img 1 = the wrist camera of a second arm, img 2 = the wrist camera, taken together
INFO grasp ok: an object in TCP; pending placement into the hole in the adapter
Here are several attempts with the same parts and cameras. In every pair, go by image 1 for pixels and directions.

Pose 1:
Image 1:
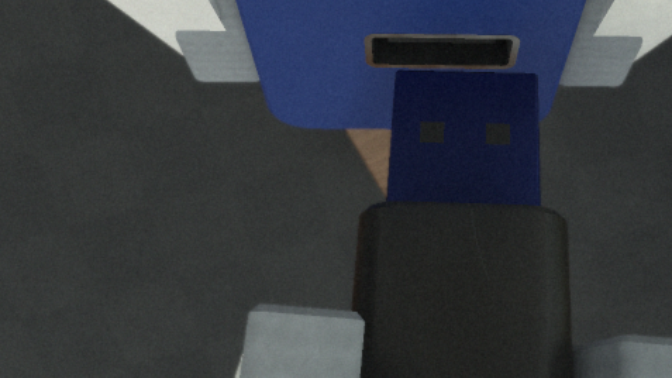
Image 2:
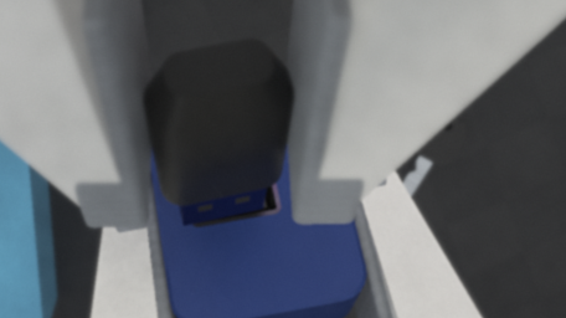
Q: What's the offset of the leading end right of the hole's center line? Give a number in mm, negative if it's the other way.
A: 2.1

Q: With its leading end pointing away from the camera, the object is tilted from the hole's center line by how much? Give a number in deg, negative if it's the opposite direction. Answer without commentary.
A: -0.6

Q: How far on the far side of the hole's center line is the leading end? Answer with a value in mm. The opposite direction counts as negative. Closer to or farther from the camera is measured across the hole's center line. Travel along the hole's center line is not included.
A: -1.2

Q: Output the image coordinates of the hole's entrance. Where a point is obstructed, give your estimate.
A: (441, 51)

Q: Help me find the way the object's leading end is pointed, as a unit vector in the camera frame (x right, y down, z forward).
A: [0.04, -0.86, 0.51]

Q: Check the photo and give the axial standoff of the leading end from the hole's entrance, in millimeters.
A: 3.8 mm

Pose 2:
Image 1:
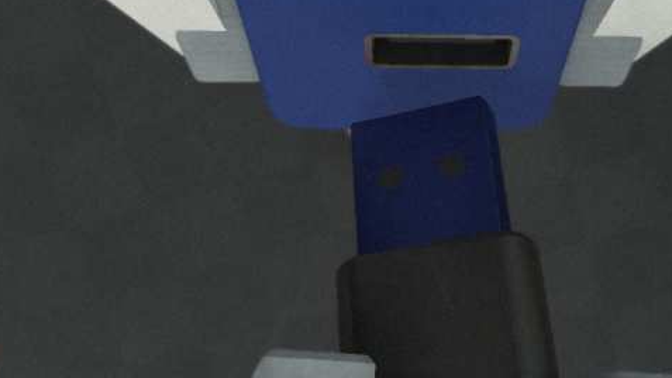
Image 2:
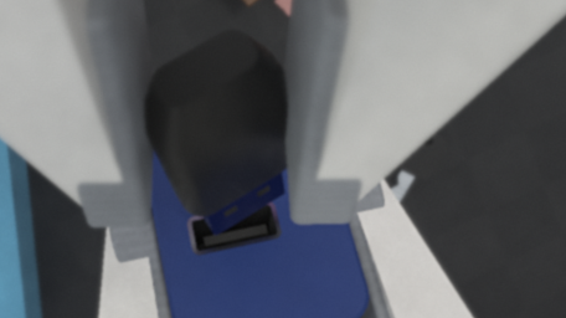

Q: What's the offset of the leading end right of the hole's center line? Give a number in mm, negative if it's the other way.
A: -1.7

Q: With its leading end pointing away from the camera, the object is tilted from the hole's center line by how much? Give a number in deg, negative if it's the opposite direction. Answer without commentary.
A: -1.3

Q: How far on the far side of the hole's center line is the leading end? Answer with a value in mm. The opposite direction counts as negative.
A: 1.4

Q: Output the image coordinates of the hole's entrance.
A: (441, 51)

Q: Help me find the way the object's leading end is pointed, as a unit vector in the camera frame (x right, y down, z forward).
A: [-0.10, -0.86, 0.50]

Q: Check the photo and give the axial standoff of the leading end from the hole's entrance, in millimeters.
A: 5.9 mm

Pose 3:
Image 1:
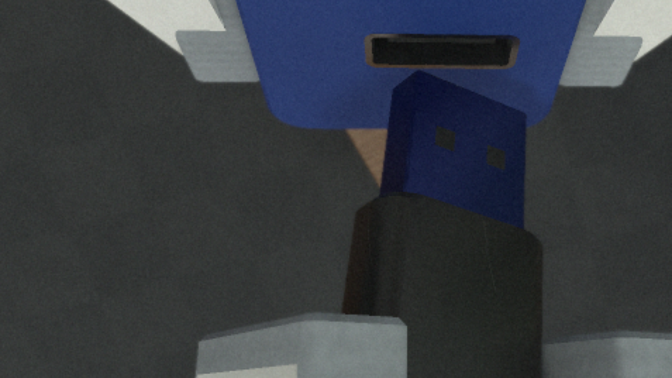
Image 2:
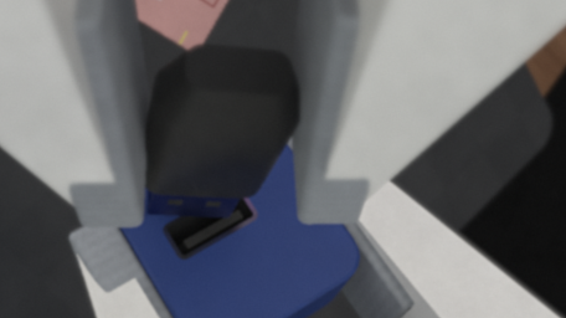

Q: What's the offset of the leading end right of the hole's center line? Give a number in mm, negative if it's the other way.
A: 1.7

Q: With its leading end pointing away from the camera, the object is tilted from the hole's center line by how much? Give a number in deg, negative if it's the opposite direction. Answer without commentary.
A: 3.6

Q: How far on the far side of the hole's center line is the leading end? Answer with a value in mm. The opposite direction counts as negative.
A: 3.5

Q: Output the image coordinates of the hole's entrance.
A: (441, 51)

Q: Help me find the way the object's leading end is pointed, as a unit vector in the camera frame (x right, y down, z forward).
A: [0.08, -0.82, 0.57]

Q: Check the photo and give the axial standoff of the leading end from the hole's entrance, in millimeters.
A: 3.1 mm

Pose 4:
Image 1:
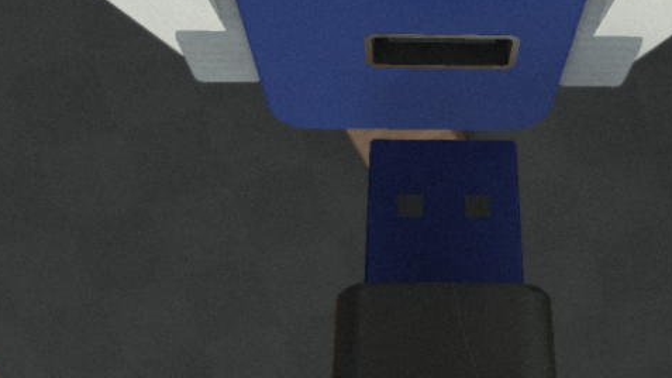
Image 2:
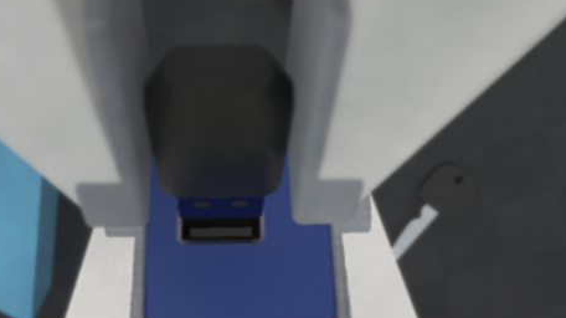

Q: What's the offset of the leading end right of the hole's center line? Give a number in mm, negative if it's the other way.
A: 0.0

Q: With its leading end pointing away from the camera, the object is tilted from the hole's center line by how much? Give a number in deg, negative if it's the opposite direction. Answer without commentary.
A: 0.0

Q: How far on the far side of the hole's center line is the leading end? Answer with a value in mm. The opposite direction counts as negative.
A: 0.0

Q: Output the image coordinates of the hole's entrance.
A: (441, 51)

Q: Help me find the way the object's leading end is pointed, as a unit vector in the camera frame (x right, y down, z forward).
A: [0.00, -0.85, 0.52]

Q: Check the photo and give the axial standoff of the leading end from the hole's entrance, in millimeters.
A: 9.4 mm

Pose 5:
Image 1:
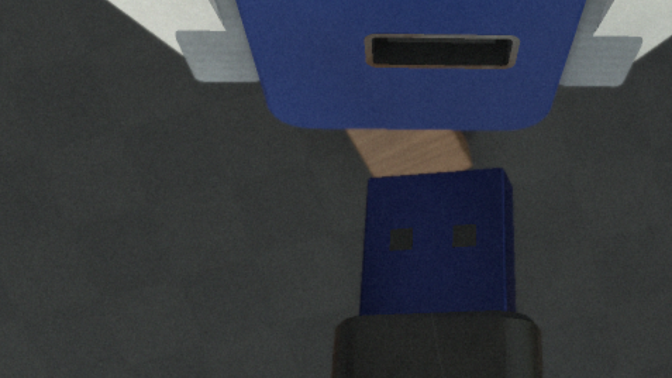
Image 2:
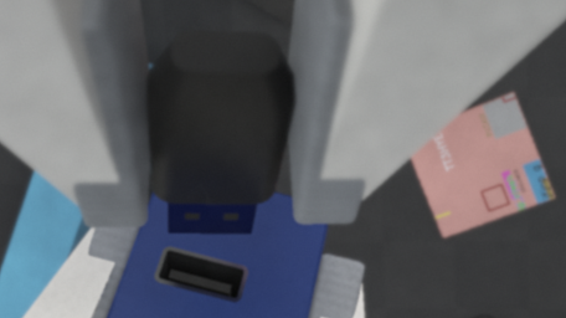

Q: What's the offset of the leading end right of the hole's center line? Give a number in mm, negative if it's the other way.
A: -0.2

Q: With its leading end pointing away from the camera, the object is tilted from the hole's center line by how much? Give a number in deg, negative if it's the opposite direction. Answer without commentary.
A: 0.3

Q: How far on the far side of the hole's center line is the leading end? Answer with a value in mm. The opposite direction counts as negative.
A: 3.8

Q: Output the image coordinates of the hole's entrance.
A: (441, 51)

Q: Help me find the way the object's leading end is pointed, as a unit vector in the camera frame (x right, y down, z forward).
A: [0.02, -0.85, 0.52]

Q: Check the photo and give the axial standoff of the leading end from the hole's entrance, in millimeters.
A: 10.8 mm

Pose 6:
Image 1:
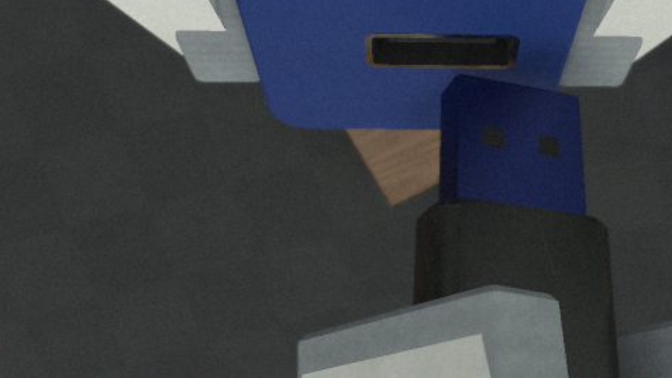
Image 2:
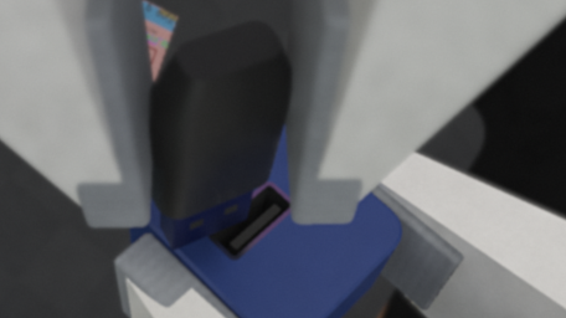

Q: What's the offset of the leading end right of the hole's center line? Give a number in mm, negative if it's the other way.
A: 6.1

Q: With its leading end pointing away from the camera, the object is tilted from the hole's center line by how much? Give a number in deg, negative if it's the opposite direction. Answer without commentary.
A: 0.2

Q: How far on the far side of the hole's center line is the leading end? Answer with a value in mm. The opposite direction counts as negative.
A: 4.4

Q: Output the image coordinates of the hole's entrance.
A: (441, 51)

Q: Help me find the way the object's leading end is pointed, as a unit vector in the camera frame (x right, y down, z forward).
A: [0.03, -0.85, 0.52]

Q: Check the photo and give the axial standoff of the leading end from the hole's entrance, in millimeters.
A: 2.2 mm
